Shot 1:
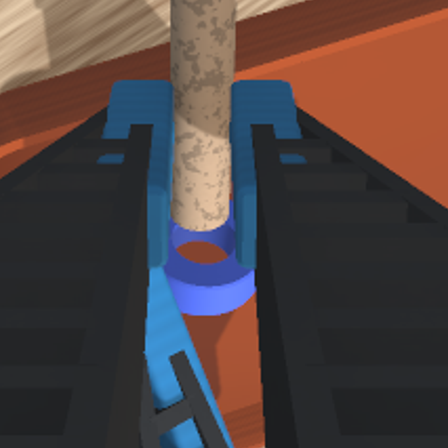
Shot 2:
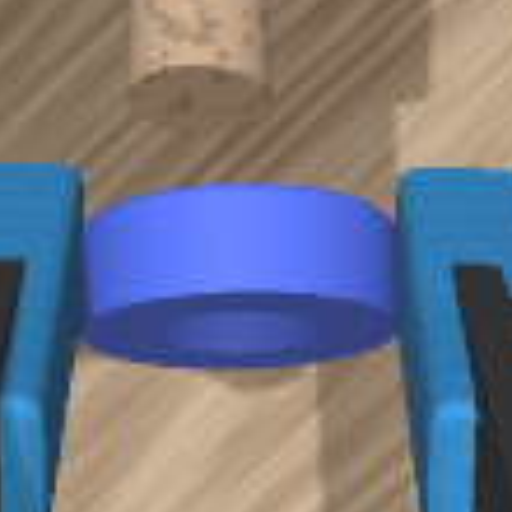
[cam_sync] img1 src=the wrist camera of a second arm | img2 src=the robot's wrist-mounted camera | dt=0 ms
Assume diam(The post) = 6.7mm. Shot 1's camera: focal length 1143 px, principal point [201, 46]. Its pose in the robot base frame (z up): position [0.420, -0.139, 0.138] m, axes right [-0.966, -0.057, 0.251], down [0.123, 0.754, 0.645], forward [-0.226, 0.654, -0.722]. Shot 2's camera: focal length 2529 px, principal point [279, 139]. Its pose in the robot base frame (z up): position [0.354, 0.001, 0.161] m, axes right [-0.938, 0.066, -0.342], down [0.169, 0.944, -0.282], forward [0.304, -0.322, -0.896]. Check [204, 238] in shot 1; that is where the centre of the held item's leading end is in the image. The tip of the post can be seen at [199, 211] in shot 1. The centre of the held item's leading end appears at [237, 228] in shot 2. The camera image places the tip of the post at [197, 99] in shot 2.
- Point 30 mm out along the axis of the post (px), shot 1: [196, 393]
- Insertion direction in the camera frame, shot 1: [0.02, -0.85, -0.53]
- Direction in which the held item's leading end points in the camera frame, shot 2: [-0.03, -0.95, 0.32]
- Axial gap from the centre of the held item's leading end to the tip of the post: 6.0 mm
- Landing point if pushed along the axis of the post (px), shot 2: [237, 114]
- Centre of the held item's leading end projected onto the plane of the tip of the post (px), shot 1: [204, 198]

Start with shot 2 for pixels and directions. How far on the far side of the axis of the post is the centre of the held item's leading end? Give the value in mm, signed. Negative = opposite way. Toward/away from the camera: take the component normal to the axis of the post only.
+1.5

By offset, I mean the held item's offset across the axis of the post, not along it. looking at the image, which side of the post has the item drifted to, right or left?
right

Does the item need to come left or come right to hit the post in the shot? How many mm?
Left, 1.9 mm

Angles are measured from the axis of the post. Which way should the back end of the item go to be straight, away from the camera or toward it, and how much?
Toward the camera, 9.1 degrees.
